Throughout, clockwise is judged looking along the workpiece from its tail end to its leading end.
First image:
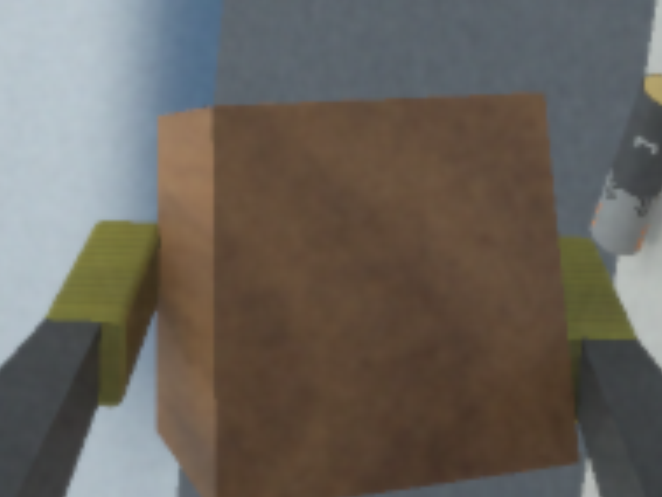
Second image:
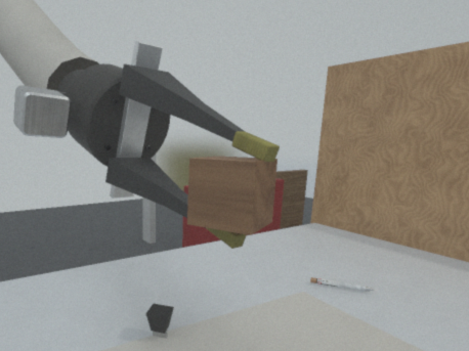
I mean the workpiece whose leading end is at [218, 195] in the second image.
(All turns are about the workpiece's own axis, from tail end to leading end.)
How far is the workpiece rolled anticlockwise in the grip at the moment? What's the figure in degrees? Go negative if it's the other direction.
-17

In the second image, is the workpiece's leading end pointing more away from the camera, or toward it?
toward
